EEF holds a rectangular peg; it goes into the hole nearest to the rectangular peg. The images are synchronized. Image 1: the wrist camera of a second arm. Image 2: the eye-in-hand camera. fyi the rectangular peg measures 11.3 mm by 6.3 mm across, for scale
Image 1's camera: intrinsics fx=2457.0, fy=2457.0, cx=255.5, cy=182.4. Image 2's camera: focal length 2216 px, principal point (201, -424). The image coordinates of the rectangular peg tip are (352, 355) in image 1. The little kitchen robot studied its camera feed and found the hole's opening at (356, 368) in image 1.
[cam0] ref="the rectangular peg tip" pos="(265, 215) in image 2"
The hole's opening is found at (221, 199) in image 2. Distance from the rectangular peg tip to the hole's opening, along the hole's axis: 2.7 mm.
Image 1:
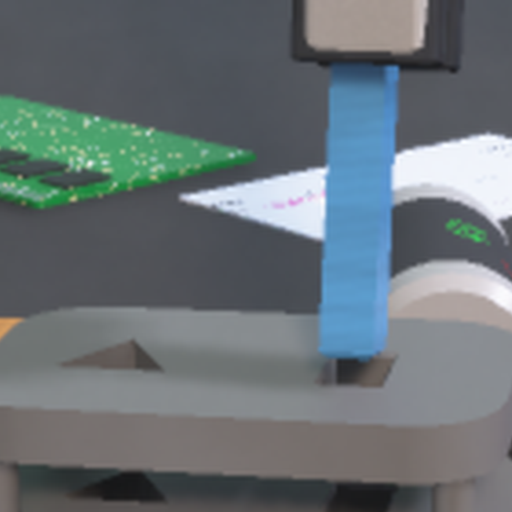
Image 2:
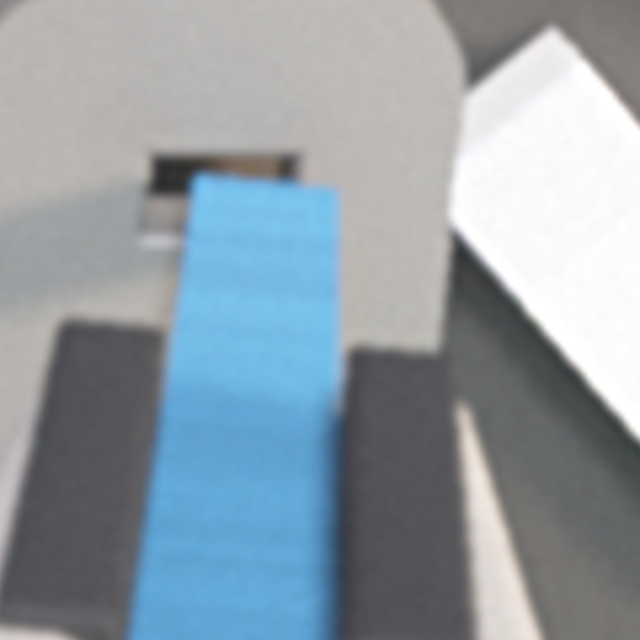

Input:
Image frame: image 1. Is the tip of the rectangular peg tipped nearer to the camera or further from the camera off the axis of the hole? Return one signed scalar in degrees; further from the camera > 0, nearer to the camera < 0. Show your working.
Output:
If it were straight, the rectangular peg would be seen about 72° from end-on
It's seen about 85° from end-on
Its tail end leans 85 - 72 = 13° further from the camera, so its tip points nearer to the camera
Answer: -13

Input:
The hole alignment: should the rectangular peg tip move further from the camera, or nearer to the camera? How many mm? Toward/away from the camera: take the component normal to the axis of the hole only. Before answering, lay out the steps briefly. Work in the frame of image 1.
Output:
Image 1: tip at (352, 355), hole at (356, 368)
Image 2: tip at (265, 215), hole at (221, 199)
Let g be the gap along the axis, d the offset away from image 1's camera, and s the offset to the right in image 1
s ≈ -0.4 mm
In image 1 it looks 1.6 mm out along the axis: 0.95 g + 0.31 d = 1.6
In image 2 it looks 2.9 mm across the axis (right is positive): -0.98 d + 0.2 s = 2.9
Solving: g = 2.7 mm, d = -3.0 mm
Answer: Further, 3.0 mm

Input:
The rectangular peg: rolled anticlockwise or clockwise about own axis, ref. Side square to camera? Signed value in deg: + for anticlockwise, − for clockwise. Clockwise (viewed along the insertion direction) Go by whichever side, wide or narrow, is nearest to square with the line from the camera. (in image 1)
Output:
-8

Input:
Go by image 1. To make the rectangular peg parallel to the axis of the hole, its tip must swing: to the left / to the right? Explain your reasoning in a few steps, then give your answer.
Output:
Tip at (352, 355)
30 mm back along its center line: (363, 98)
If it were straight, that would be at (350, 104)
The difference has a component of 13.9 px to the right
At about 8.67 px/mm, that's 13.9 / 8.67 = 1.6 mm
Its tail end leans asin(1.6 / 30) = 3° that way, so its tip points to the left
Answer: Right

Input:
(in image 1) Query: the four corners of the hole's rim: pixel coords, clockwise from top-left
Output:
(335, 352), (393, 354), (378, 386), (318, 383)

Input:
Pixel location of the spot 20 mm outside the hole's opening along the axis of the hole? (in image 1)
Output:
(354, 205)

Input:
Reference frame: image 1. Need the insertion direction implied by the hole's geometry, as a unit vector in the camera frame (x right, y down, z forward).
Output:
[0.02, 0.97, 0.23]

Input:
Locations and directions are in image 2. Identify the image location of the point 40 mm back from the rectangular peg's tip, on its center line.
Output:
(241, 531)

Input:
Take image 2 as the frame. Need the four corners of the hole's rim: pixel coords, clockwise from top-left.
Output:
(150, 159), (299, 158), (291, 238), (144, 239)

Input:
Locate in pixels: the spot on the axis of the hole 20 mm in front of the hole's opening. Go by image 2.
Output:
(267, 340)

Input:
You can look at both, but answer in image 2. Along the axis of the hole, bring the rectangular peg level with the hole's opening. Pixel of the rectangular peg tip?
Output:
(259, 198)

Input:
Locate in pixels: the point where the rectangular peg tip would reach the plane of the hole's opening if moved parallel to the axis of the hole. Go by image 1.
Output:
(353, 377)

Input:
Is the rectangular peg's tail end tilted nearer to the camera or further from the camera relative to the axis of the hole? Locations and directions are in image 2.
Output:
Nearer

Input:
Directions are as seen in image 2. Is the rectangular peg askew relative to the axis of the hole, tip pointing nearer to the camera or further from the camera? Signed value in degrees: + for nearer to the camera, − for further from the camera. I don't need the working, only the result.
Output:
-6
